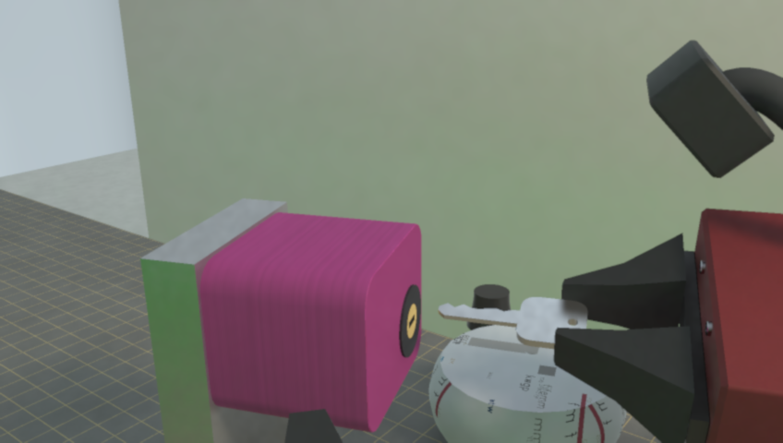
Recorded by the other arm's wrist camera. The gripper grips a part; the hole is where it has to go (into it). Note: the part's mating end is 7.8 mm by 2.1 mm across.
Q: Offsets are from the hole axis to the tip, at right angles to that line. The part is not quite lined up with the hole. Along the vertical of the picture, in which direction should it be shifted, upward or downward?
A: Downward
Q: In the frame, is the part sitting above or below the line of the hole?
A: Above
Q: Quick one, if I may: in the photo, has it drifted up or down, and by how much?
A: Up, 5.8 mm
